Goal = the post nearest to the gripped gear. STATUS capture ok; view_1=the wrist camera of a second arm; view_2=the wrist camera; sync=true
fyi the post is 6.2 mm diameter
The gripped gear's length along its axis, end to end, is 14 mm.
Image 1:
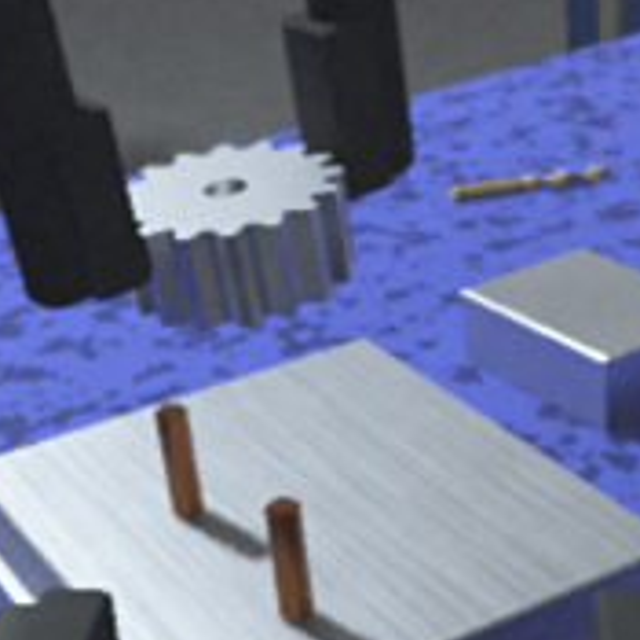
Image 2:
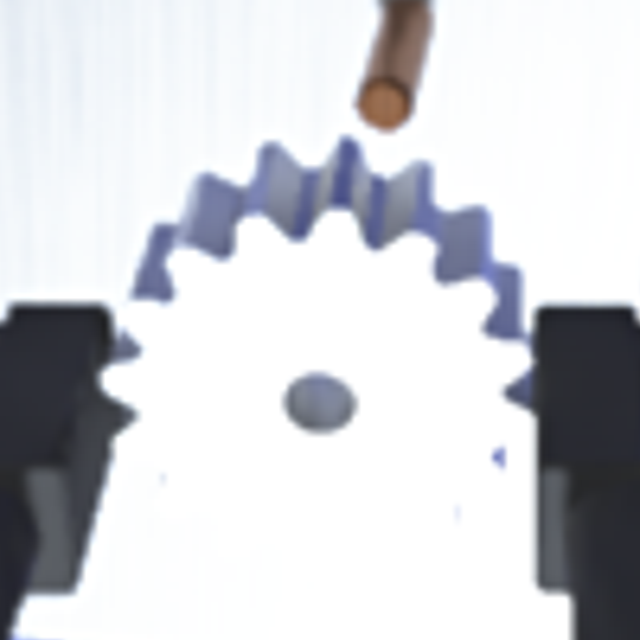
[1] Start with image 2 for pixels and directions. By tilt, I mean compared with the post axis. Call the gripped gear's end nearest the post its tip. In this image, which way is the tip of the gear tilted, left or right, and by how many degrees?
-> Left, 4 degrees
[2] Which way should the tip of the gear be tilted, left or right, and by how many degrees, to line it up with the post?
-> Right, 4 degrees
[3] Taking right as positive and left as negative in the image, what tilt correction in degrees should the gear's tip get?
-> 4°
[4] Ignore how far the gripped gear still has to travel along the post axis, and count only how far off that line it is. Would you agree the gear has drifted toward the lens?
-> No
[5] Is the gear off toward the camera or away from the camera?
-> away from the camera
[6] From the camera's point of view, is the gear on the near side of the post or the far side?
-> The far side.
